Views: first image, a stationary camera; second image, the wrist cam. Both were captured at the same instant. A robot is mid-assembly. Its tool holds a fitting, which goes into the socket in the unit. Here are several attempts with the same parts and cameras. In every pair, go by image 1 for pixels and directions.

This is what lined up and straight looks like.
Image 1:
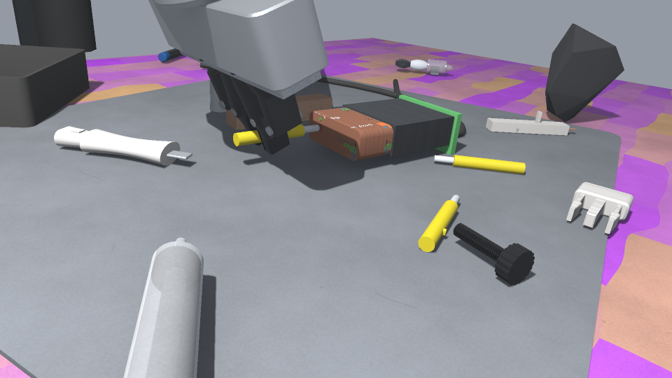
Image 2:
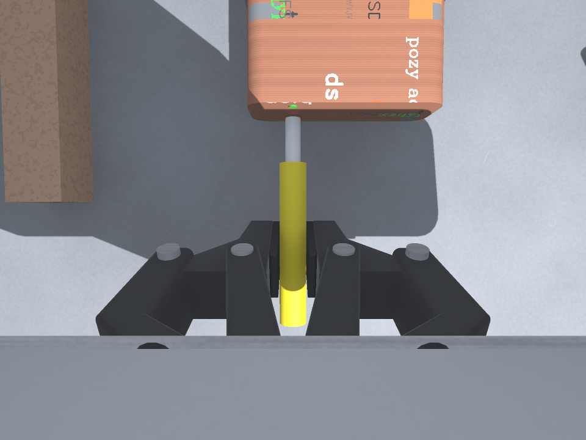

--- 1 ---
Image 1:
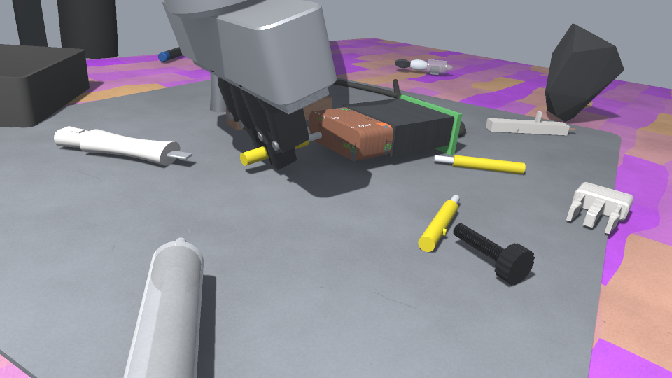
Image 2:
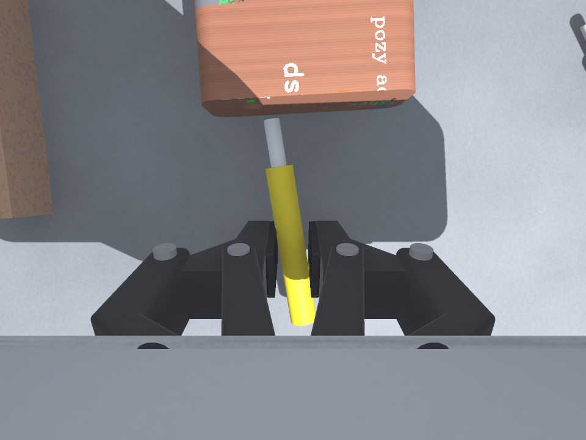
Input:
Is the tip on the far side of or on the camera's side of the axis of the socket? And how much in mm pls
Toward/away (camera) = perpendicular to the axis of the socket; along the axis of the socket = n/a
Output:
camera's side, 2 mm

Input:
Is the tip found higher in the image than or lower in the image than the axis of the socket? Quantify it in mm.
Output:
lower, 4 mm

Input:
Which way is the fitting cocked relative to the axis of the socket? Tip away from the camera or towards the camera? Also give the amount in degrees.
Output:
away, 3.4°

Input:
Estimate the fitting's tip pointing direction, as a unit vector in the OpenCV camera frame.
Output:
[0.73, -0.31, 0.61]

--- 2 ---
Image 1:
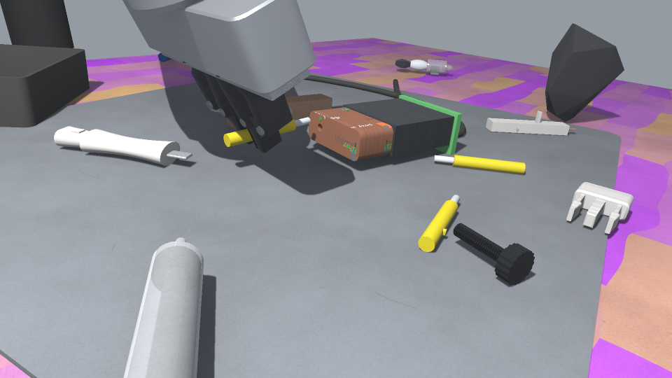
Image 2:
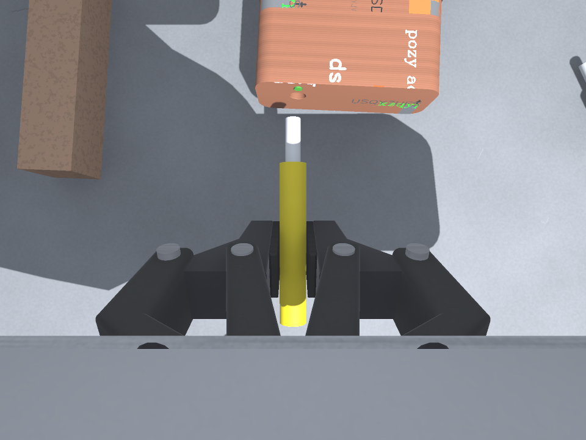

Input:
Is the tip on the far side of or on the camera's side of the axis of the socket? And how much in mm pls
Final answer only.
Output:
camera's side, 1 mm

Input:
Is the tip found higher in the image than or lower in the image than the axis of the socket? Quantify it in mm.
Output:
higher, 5 mm

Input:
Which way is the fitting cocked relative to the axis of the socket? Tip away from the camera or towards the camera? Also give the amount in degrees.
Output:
away, 0.9°

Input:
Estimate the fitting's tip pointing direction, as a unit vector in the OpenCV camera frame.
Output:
[0.76, -0.28, 0.58]

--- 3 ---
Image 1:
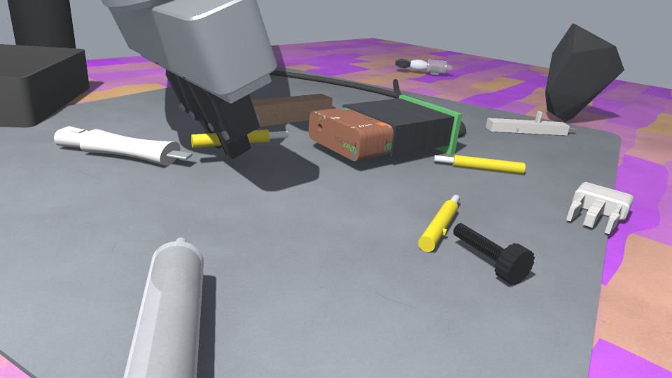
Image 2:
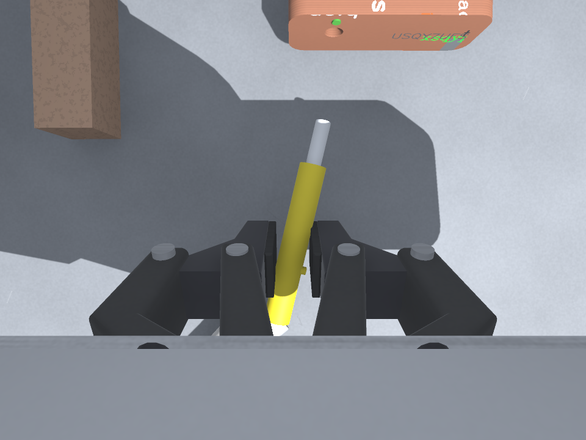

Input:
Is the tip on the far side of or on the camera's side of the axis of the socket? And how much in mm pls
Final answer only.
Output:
far side, 3 mm

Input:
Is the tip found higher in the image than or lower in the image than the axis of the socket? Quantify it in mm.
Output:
lower, 1 mm

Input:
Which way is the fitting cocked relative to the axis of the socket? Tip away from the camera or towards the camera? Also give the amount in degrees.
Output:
towards, 12.5°

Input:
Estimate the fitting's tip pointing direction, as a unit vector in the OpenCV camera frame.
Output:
[0.91, -0.12, 0.41]

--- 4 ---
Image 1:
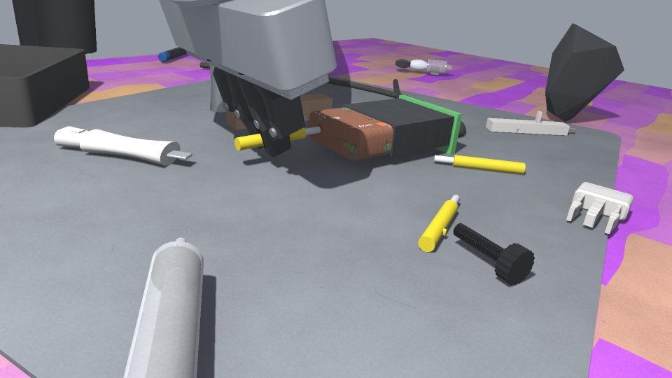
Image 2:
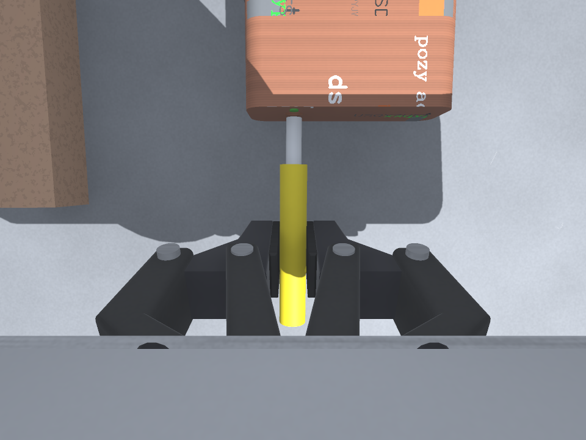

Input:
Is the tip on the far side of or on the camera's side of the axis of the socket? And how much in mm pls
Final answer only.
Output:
0 mm

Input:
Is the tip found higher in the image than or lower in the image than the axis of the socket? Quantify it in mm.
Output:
lower, 1 mm

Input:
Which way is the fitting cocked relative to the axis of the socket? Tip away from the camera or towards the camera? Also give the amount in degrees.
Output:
towards, 1.1°

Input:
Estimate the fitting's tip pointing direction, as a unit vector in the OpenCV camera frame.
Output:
[0.79, -0.22, 0.57]
